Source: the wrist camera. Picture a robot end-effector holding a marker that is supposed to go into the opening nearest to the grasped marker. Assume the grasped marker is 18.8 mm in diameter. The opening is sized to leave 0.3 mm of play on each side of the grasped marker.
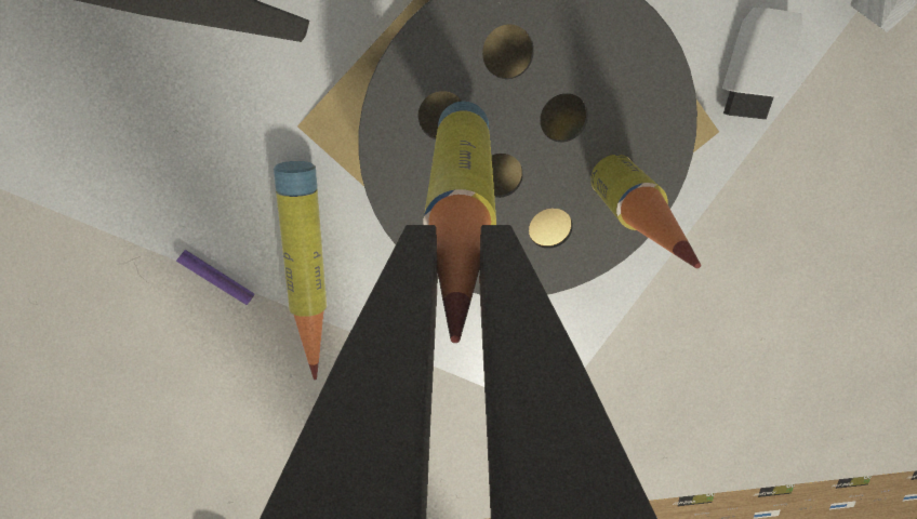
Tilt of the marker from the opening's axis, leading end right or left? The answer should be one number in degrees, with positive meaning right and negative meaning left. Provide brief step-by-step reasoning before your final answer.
Leading end at (463, 125)
50 mm back along its center line: (461, 182)
If it were straight, that would be at (475, 168)
The difference has a component of 14.2 px left
At about 3.4 px/mm, that's 14.2 / 3.4 = 4.2 mm
Its tail end leans asin(4.2 / 50) = 5° that way, so its leading end points right
=> 5

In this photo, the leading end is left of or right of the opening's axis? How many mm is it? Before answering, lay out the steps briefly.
Leading end at (463, 125), opening at (442, 116)
Gap along the axis ≈ 12.0 mm
Pushed straight in, it lands at (461, 117)
Its miss has a component of 18.8 px right
Scale that way ≈ 2.55 px/mm
Offset = 18.8 / 2.55 = 7.4 mm
=> Right, 7.4 mm

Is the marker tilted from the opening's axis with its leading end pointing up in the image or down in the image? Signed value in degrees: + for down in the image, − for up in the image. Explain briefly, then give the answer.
Leading end at (463, 125)
50 mm back along its center line: (461, 182)
If it were straight, that would be at (475, 168)
The difference has a component of 14.2 px down in the image
At about 3.26 px/mm, that's 14.2 / 3.26 = 4.4 mm
Its tail end leans asin(4.4 / 50) = 5° that way, so its leading end points up in the image
=> -5

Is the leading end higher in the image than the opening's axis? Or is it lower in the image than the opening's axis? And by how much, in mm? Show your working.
Leading end at (463, 125), opening at (442, 116)
Gap along the axis ≈ 12.0 mm
Pushed straight in, it lands at (461, 117)
Its miss has a component of 1.6 px down in the image
Scale that way ≈ 2.57 px/mm
Offset = 1.6 / 2.57 = 0.6 mm
=> Lower, 0.6 mm
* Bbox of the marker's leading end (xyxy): [441, 103, 486, 146]
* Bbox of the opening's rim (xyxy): [418, 91, 467, 140]
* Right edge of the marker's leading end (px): (486, 125)
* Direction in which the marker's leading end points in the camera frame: [0.02, -0.54, 0.84]
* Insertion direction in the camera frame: [-0.06, -0.47, 0.88]
